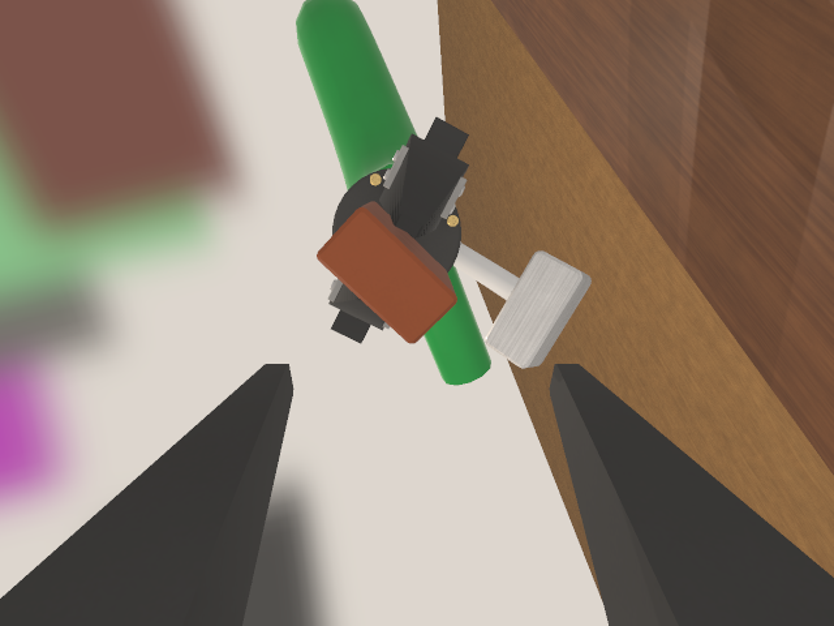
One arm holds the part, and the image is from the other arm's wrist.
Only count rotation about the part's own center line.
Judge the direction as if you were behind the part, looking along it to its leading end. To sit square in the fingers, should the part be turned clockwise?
Yes
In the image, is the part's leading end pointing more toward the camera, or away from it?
Toward
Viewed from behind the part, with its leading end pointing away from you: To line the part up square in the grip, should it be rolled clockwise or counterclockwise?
Clockwise
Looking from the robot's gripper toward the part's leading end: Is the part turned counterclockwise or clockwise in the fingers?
Counterclockwise
